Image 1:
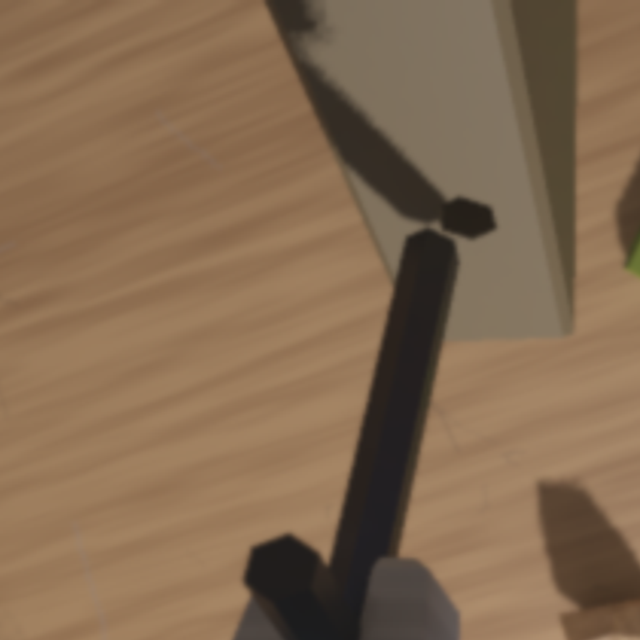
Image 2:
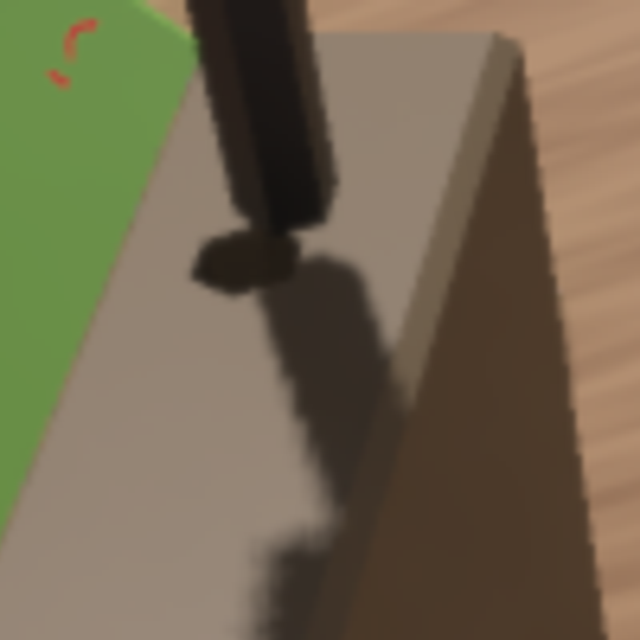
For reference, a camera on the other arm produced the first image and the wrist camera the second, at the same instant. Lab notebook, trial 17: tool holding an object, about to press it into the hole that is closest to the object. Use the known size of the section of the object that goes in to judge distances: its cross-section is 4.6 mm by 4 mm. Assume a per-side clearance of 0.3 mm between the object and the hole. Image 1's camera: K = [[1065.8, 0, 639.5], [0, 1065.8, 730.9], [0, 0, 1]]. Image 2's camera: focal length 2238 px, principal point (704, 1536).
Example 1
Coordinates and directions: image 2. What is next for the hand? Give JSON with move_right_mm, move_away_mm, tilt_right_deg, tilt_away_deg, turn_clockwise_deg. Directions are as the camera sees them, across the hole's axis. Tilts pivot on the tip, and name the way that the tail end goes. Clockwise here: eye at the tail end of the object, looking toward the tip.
{"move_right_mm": -2.3, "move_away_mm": 1.1, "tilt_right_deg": -2, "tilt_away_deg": 11, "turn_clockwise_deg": -2}
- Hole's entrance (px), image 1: (466, 218)
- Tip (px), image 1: (433, 246)
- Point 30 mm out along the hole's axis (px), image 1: (454, 574)
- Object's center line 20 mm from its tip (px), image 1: (386, 457)
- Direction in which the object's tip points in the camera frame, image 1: [0.10, -0.93, 0.36]
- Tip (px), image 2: (287, 203)
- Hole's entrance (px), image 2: (246, 260)
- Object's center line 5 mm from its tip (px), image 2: (264, 92)
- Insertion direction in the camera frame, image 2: [0.08, 0.47, 0.88]
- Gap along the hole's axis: 3 mm
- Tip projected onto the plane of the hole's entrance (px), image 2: (302, 262)
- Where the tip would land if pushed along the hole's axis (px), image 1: (434, 218)
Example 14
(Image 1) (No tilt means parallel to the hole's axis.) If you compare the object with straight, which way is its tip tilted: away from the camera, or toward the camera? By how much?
Away from the camera, 8 degrees
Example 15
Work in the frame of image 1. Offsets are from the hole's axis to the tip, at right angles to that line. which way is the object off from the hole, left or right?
left
